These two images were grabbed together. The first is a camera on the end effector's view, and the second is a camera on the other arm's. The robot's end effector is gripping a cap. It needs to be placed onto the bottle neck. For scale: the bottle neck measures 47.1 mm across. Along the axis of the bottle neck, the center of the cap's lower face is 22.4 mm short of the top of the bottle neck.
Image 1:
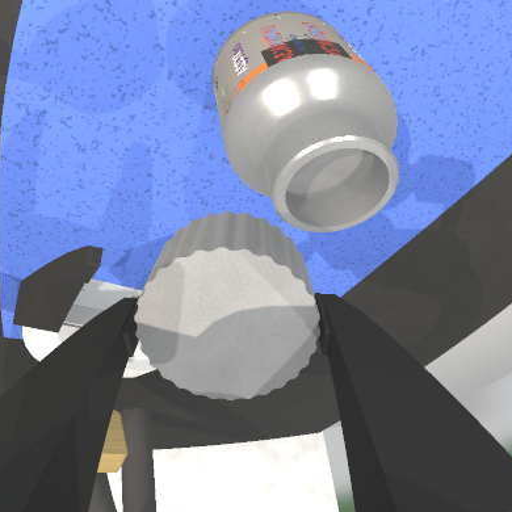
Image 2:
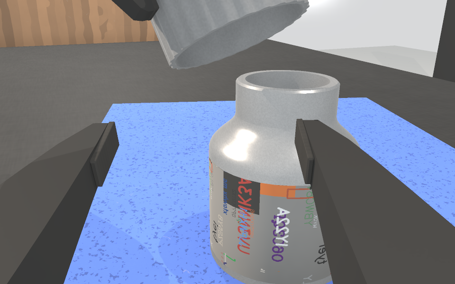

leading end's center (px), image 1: [230, 284]
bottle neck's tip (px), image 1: [338, 191]
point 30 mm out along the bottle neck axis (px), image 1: [366, 258]
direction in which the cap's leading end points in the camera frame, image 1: [0.00, -0.55, 0.84]
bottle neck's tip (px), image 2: [287, 79]
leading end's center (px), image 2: [238, 38]
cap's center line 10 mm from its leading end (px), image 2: [227, 11]
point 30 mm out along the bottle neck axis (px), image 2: [291, 10]
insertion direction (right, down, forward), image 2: [0.00, 0.93, 0.36]
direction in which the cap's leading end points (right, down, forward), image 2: [0.39, 0.92, 0.02]
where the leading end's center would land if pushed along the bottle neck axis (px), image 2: [238, 100]
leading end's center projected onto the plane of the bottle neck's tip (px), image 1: [223, 234]

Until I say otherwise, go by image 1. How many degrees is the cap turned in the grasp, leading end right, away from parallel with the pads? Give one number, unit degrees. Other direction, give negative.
0

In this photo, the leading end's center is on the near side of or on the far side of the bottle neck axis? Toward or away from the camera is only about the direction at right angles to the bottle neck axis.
far side

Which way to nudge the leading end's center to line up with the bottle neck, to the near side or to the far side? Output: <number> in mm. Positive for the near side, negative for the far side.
6.9

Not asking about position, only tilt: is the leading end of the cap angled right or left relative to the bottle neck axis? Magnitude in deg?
right, 1°

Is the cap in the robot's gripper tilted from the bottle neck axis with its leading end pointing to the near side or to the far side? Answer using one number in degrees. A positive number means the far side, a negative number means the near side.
30

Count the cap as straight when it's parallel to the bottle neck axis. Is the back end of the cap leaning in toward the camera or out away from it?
toward

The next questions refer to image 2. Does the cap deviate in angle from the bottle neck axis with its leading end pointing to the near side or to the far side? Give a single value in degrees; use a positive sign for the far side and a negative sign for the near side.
-17

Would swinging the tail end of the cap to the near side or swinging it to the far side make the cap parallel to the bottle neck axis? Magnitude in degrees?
near side, 17°
